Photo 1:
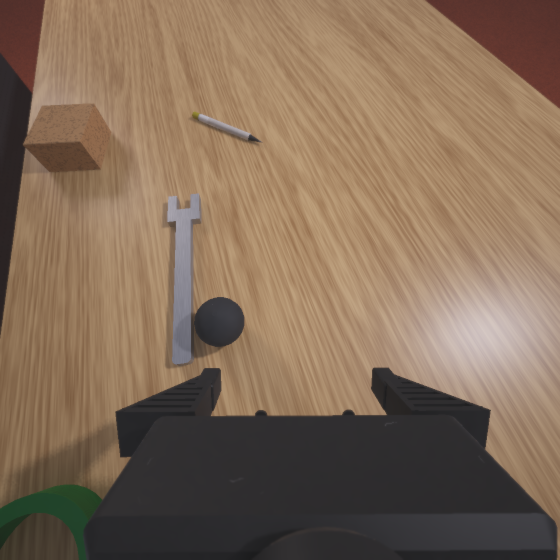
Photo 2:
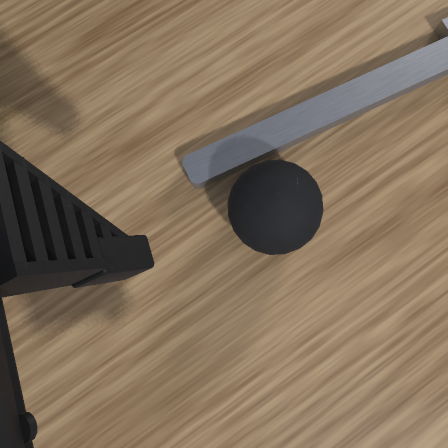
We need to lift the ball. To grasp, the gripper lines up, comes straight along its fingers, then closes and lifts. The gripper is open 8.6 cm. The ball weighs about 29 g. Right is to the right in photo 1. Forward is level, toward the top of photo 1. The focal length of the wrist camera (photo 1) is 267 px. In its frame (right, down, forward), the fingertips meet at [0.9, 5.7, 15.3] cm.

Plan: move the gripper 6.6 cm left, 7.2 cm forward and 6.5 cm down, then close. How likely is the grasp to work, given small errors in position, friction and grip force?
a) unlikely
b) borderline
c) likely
b

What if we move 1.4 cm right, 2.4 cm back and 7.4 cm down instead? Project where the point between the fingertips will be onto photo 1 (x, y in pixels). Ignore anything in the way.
[309, 421]

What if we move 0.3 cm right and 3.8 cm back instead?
[304, 459]

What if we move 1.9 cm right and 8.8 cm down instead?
[312, 389]

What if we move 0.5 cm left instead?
[287, 379]

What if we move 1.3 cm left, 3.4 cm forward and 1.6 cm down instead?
[275, 327]

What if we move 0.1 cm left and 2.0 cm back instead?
[295, 417]

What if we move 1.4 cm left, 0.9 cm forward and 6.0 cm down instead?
[274, 375]

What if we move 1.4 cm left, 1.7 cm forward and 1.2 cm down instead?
[273, 353]
